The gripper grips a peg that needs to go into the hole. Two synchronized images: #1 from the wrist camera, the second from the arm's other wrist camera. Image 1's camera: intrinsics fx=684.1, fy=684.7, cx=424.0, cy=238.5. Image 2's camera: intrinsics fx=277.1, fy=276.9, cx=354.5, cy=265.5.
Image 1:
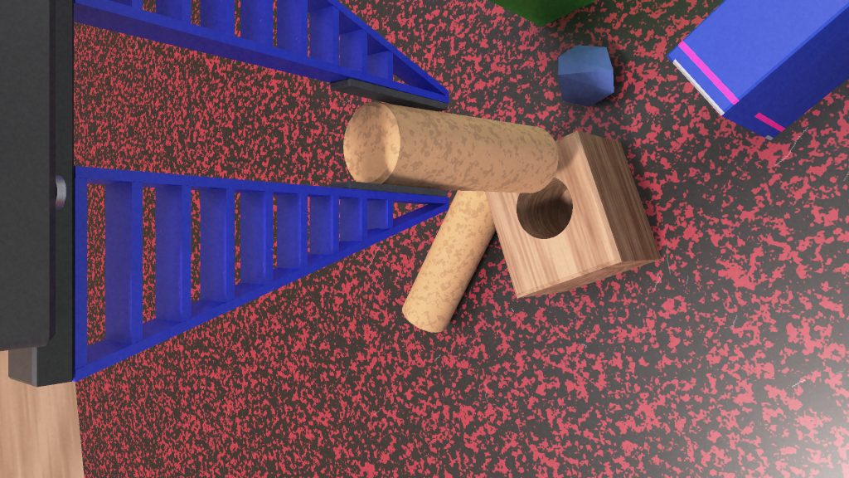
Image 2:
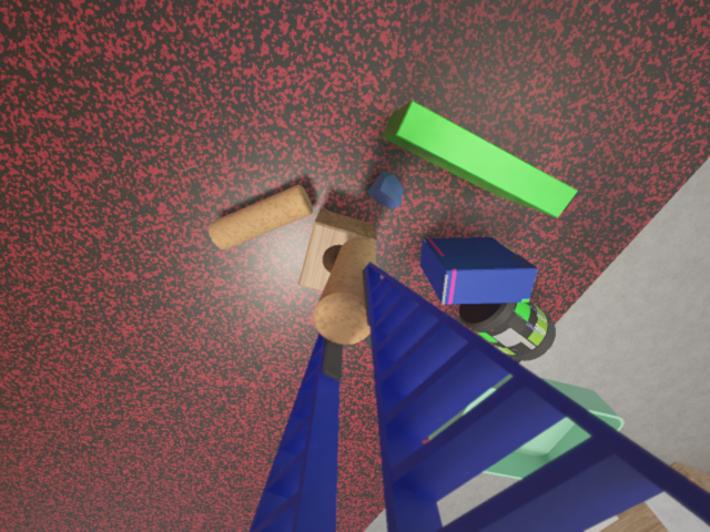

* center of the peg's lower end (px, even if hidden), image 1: [532, 160]
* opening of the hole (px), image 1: [543, 207]
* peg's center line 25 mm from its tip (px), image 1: [481, 155]
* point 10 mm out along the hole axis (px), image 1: [528, 206]
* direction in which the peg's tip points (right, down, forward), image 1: [0.70, -0.03, 0.71]
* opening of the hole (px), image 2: [338, 260]
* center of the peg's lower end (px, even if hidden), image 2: [357, 255]
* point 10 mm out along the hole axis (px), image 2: [338, 266]
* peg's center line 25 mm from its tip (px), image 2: [354, 271]
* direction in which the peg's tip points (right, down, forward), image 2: [0.08, -0.37, 0.93]
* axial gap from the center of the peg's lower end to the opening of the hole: 14.1 mm
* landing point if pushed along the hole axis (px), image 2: [357, 246]
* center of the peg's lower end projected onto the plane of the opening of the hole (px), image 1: [553, 163]
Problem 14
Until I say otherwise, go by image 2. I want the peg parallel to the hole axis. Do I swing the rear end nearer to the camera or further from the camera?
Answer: further
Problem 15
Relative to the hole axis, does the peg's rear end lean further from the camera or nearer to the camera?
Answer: nearer
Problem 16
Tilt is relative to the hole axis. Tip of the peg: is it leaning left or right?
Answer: Right.
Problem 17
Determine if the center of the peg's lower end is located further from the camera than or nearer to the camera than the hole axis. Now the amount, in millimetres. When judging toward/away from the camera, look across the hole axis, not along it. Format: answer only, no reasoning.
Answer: nearer, 9.6 mm
